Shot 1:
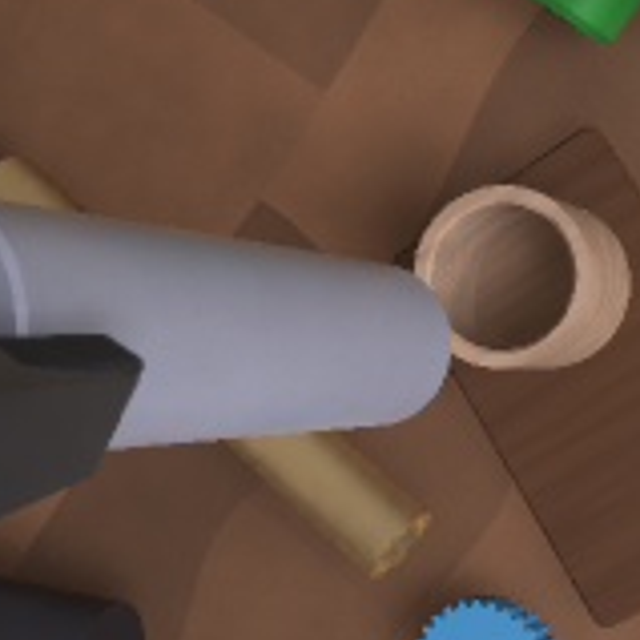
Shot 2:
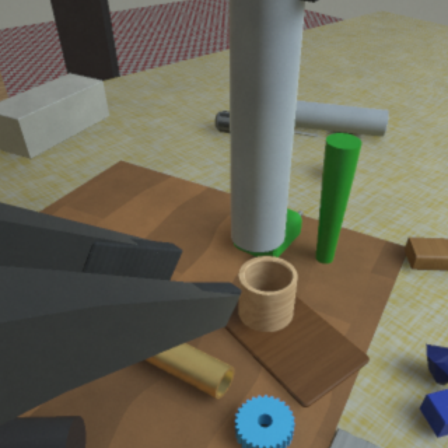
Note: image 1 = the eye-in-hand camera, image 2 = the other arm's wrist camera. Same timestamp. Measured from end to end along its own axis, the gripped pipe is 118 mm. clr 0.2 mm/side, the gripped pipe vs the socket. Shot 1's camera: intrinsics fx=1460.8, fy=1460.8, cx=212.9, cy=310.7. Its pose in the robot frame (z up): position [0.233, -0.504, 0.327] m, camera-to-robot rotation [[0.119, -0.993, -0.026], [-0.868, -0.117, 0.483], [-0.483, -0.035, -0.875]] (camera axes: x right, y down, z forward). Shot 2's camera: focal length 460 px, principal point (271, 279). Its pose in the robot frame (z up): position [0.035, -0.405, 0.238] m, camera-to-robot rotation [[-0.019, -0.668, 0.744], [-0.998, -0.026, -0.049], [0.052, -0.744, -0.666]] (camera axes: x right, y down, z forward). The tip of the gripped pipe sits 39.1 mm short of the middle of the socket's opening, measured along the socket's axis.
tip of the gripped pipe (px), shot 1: (373, 344)
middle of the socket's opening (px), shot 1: (499, 276)
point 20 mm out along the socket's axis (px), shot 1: (464, 270)
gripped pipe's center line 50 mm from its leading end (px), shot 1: (234, 338)
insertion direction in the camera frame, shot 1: [0.48, 0.03, 0.88]
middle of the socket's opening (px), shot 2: (268, 274)
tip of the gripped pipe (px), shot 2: (257, 235)
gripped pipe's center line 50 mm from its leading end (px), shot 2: (261, 142)
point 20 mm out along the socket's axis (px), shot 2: (269, 247)
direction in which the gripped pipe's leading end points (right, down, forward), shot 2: [-0.05, 0.74, 0.67]
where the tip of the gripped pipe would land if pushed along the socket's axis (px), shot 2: (255, 291)
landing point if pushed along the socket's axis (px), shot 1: (452, 347)

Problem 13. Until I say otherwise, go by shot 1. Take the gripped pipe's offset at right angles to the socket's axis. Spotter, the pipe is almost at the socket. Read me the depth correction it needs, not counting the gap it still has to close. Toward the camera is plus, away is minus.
+8 mm

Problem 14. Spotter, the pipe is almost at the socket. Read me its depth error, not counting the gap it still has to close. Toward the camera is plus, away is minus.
-8 mm

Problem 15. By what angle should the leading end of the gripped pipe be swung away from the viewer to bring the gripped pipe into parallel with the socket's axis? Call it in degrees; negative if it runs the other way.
0
